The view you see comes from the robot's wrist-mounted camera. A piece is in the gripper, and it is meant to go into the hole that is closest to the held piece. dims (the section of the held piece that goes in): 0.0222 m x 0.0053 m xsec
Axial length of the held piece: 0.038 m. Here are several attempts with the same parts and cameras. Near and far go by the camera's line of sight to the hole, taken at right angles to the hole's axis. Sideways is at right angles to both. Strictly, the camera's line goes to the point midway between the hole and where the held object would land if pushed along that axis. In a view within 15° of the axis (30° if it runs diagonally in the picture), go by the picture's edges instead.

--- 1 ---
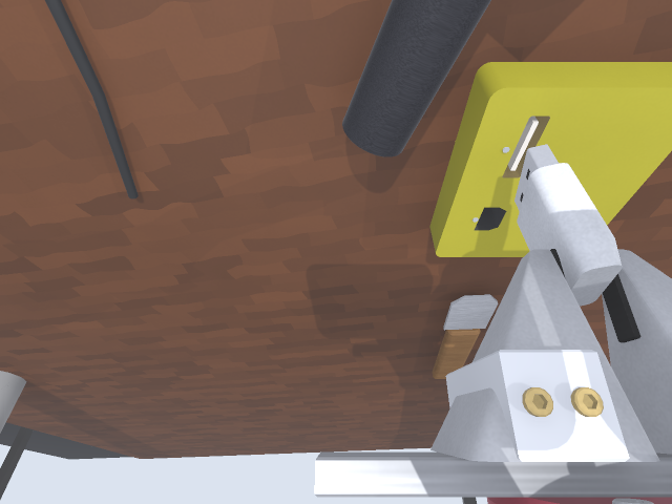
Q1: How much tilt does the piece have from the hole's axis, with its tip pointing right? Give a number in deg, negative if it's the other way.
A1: 0
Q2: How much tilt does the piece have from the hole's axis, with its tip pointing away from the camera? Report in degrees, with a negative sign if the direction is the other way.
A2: -6
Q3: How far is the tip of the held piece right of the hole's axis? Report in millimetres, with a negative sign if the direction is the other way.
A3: -1.9
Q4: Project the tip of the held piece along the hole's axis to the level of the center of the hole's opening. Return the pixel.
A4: (517, 150)
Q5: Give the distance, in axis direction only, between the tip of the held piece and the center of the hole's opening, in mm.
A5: 11.5 mm

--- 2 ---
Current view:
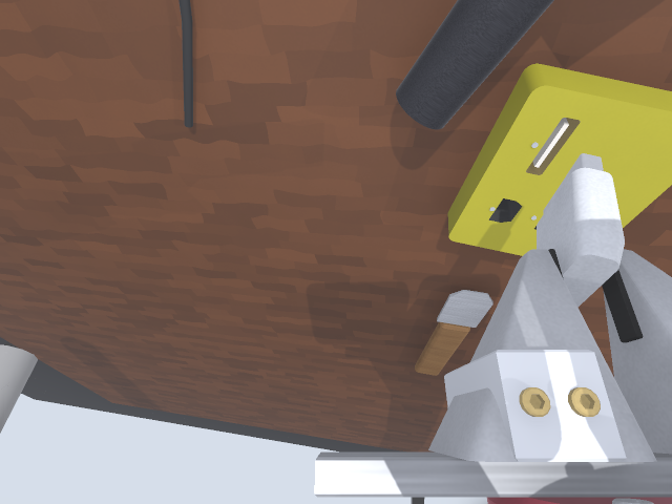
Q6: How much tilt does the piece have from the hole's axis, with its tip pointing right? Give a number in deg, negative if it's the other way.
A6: 8
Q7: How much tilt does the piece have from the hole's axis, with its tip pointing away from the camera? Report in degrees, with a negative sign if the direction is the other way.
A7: 7
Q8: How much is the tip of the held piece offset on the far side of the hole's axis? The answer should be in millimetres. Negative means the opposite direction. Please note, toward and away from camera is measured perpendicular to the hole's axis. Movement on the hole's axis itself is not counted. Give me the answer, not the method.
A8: -3.9
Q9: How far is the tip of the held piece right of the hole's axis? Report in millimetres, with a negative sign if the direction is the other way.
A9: 1.3
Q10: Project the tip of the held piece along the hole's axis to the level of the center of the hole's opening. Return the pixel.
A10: (552, 138)
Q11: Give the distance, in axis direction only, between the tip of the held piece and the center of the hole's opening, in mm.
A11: 24.9 mm

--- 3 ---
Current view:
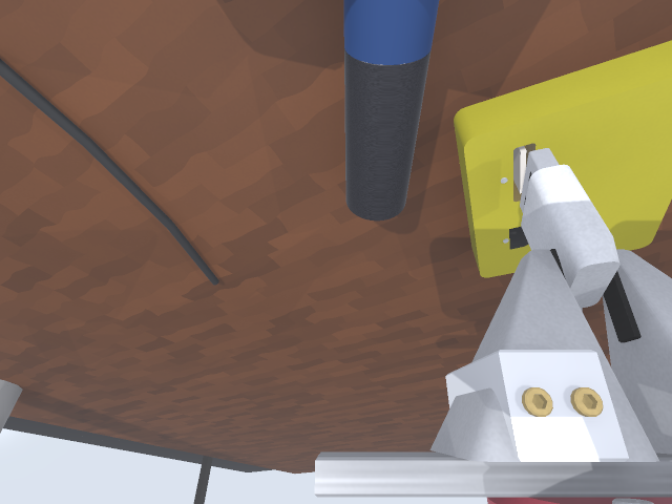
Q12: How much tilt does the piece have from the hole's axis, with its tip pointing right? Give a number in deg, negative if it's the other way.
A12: 0
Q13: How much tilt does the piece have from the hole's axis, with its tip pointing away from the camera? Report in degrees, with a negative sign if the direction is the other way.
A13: -1
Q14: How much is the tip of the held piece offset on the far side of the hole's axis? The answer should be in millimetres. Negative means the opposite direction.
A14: -2.2
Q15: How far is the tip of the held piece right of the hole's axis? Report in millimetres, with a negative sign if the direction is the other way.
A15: 1.7
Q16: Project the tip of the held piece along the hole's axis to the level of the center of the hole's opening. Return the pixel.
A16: (527, 167)
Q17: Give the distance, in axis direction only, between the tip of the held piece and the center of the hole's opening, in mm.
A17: 5.3 mm

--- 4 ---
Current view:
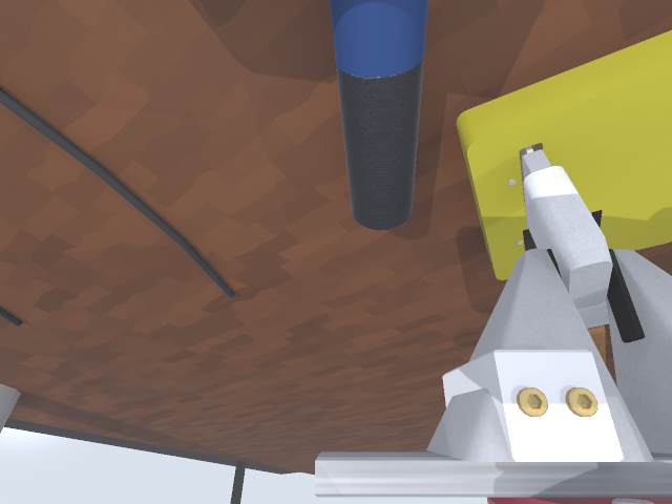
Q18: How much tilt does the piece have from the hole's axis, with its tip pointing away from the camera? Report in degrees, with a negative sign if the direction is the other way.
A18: 0
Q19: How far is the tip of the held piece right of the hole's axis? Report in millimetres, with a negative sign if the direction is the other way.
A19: -0.3
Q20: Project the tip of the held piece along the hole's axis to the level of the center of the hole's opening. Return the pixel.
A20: (531, 175)
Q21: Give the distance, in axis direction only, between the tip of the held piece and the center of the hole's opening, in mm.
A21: 1.9 mm

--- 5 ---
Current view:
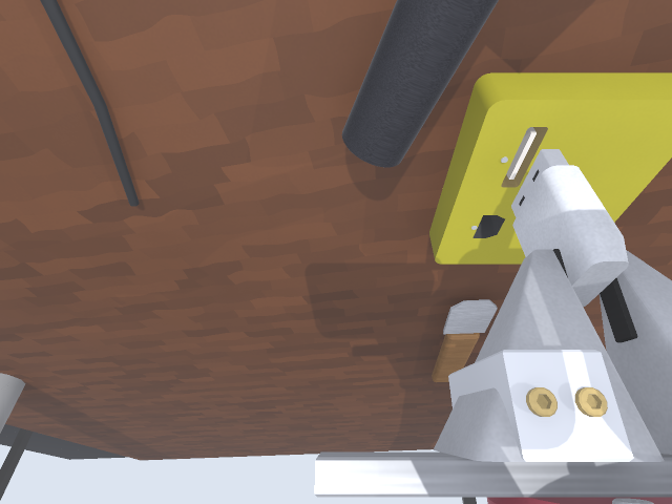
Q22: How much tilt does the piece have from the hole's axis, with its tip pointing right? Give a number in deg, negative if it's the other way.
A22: 0
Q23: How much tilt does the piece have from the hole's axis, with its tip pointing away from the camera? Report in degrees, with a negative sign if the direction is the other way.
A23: 0
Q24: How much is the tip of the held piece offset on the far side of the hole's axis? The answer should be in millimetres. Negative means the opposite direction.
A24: 0.0
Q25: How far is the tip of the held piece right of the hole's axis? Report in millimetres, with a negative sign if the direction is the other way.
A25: 0.0
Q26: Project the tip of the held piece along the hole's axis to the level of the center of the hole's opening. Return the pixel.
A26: (522, 159)
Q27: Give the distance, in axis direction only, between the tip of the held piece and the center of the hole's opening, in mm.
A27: 9.7 mm

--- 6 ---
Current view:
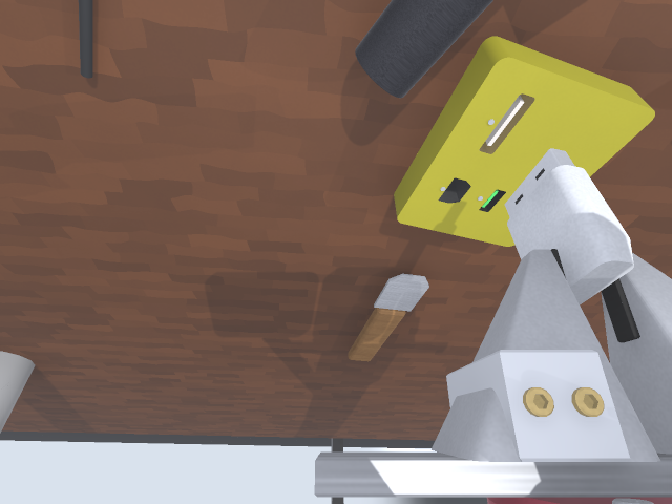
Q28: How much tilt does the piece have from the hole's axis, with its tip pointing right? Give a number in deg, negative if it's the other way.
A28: 0
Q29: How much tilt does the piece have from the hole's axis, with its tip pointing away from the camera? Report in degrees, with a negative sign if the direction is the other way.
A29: 0
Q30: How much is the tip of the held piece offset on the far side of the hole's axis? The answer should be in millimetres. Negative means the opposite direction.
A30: 0.4
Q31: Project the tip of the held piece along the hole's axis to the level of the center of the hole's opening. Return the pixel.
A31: (505, 126)
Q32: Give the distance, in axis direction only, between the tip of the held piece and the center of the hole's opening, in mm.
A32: 27.6 mm

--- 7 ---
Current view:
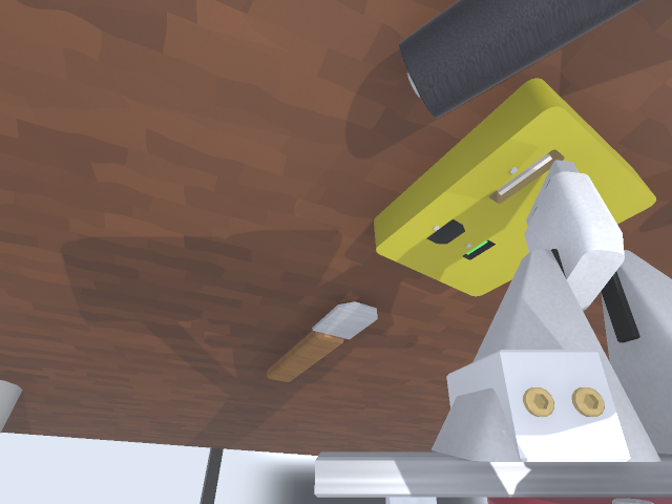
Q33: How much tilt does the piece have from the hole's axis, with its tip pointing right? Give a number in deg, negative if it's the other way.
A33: 3
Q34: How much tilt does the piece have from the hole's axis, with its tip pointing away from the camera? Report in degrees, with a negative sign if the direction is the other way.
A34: 14
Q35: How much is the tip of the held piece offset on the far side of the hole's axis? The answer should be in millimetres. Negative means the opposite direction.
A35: 4.5
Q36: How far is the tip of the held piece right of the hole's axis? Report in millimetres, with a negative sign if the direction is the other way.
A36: 3.7
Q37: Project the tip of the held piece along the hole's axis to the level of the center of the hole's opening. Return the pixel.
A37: (541, 181)
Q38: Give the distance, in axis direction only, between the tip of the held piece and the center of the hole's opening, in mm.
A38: 5.5 mm

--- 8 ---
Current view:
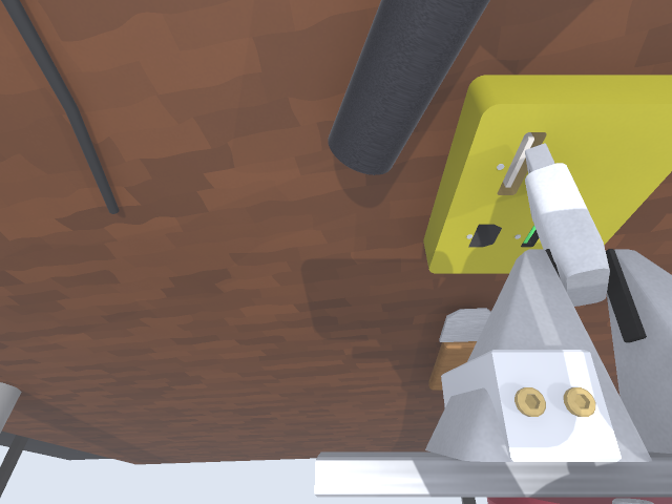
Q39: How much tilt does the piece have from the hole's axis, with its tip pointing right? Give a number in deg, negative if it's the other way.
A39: 4
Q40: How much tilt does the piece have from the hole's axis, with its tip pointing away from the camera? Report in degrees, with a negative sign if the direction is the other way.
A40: -5
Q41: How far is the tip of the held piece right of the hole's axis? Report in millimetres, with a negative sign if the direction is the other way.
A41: 3.5
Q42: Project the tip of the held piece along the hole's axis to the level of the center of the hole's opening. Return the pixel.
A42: (535, 165)
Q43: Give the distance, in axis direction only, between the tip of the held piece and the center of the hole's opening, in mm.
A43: 2.7 mm
